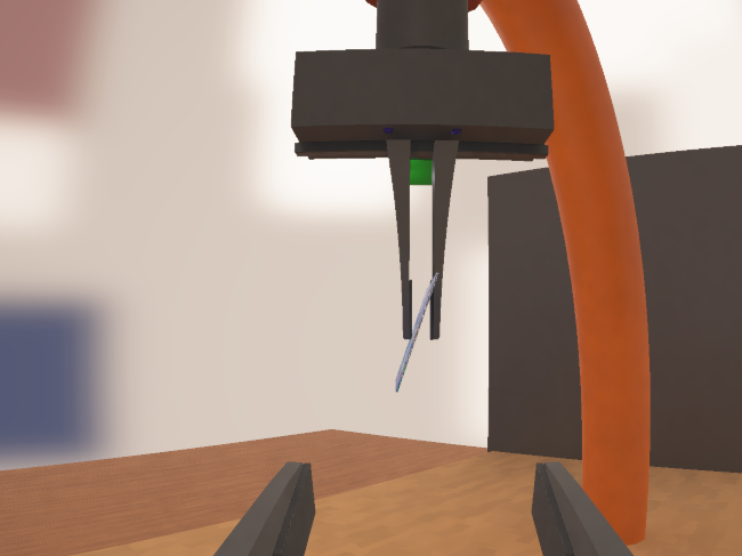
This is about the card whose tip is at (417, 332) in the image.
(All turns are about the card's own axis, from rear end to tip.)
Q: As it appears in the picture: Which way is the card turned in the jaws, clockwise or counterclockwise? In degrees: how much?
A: Clockwise, 19 deg
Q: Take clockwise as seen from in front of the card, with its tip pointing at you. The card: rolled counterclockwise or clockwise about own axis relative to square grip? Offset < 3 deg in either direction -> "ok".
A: Clockwise
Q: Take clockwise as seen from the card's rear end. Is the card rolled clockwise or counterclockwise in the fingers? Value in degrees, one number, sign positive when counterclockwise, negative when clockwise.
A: +19
